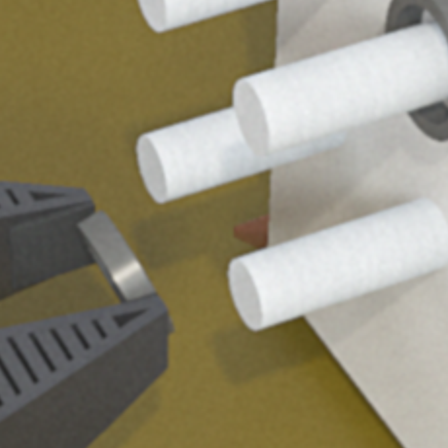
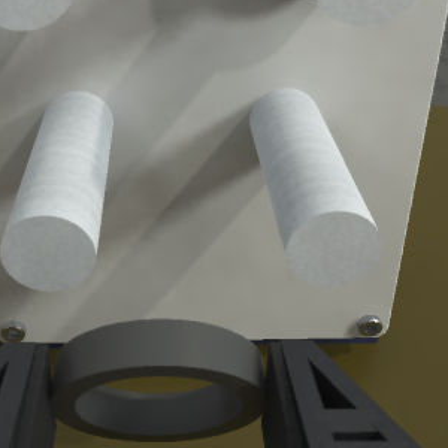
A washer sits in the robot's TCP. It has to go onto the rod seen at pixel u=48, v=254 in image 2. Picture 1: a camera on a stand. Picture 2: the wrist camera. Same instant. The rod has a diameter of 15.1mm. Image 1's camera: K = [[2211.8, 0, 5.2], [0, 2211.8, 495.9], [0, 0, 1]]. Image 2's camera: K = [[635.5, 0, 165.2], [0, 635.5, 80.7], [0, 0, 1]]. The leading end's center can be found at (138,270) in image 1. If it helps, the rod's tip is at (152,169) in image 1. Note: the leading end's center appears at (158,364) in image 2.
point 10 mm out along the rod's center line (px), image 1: (110,182)
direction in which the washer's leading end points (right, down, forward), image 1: [0.85, -0.52, -0.04]
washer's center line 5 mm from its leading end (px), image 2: (158,399)
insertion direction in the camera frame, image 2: [-0.01, -0.42, 0.91]
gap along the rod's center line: 11.4 mm
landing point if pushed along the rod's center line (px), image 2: (158,306)
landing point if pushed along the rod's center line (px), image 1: (186,255)
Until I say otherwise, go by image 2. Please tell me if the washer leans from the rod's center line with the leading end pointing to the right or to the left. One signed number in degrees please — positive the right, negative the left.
-2.3
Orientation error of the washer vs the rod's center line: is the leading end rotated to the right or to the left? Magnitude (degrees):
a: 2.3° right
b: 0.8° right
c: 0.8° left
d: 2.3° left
d
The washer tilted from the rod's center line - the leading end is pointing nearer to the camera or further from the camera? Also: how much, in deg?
nearer, 19.6°
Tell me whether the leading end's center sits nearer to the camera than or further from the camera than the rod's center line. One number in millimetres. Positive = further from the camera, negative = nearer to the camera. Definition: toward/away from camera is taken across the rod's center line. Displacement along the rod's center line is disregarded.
8.9
